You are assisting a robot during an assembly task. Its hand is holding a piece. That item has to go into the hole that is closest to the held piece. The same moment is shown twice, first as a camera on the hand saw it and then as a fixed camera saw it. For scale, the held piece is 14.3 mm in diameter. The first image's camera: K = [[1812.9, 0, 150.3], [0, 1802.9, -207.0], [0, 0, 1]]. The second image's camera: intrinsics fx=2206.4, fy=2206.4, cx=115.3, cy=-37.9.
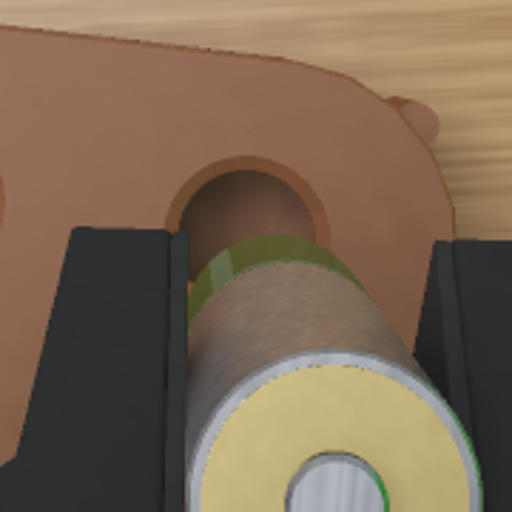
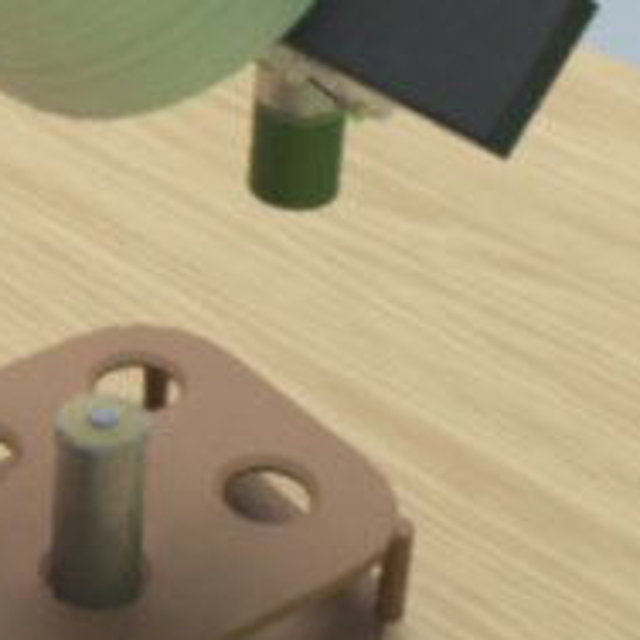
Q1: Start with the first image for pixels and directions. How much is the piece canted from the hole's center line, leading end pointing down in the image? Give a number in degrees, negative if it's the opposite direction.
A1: 0.0

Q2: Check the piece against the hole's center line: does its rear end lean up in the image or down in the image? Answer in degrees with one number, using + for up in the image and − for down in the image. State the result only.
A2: 0.0

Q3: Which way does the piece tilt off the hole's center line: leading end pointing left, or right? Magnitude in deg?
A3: 0.0°
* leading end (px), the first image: x=276, y=330
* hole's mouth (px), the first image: x=246, y=240
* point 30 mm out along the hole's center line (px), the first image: x=259, y=279
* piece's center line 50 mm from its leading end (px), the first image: x=335, y=503
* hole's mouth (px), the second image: x=266, y=488
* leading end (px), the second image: x=292, y=188
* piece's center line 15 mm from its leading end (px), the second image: x=300, y=103
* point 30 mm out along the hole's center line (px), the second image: x=280, y=337
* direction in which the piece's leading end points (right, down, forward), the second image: [-0.04, 0.90, 0.44]
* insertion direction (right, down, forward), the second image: [-0.04, 0.90, 0.43]
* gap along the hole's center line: 58 mm
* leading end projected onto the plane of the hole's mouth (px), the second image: x=266, y=488
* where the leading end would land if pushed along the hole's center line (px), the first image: x=246, y=241
